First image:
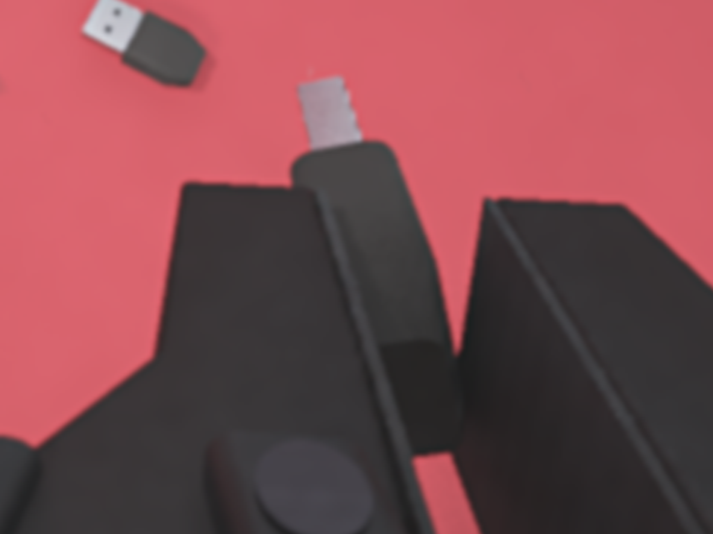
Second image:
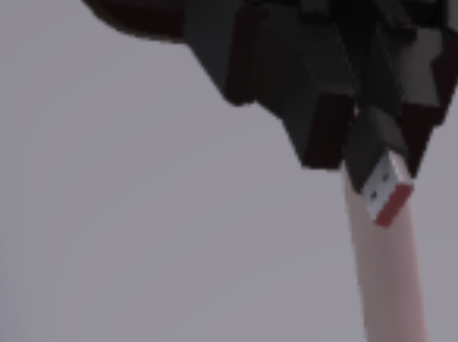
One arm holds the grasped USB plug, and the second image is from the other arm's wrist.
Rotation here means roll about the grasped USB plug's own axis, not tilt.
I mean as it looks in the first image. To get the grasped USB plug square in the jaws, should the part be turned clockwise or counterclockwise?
Clockwise
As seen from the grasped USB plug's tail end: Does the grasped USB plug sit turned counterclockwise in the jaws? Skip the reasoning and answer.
Yes
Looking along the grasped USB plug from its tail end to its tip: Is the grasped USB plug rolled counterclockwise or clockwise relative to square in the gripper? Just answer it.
Counterclockwise
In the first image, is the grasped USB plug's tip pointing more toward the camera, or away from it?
Away
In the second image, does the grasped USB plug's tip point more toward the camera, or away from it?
Toward
